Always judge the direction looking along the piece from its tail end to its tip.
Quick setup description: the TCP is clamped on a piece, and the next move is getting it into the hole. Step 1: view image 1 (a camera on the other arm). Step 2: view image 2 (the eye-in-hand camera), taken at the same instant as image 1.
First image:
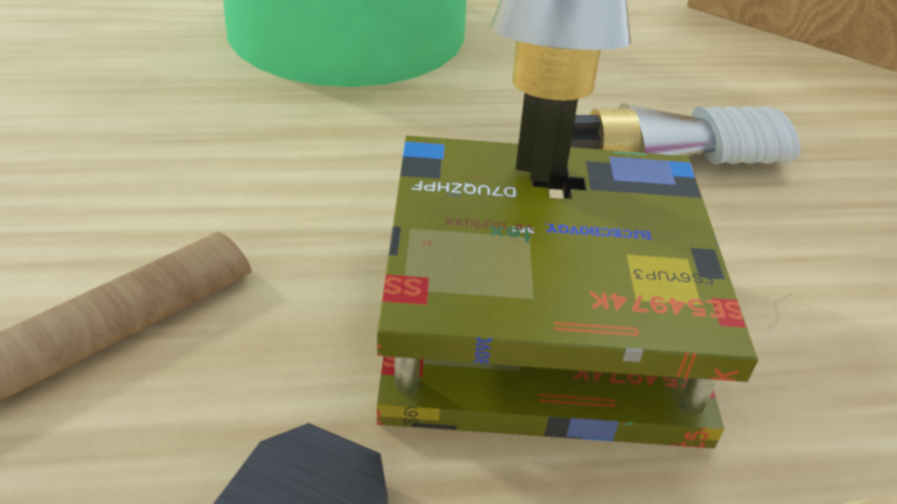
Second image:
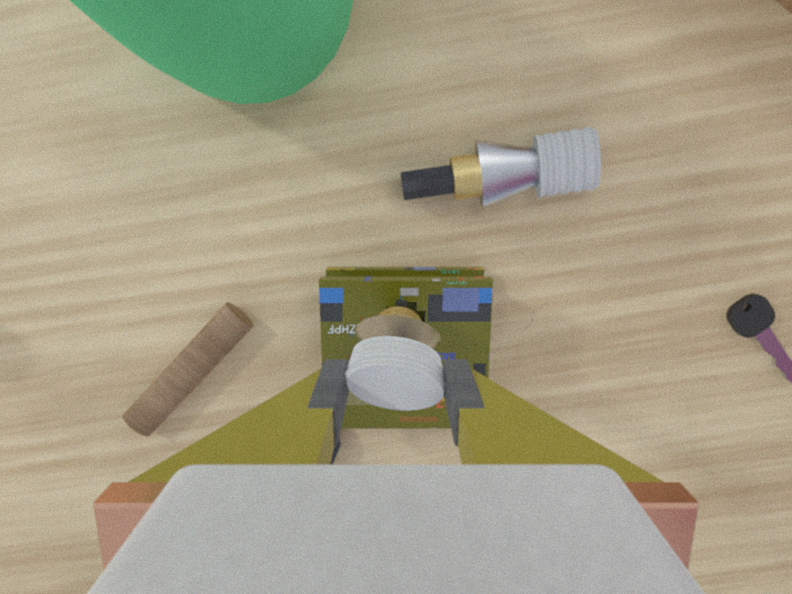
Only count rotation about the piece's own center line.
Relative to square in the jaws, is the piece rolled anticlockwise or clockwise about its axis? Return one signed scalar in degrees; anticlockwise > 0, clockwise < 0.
-8
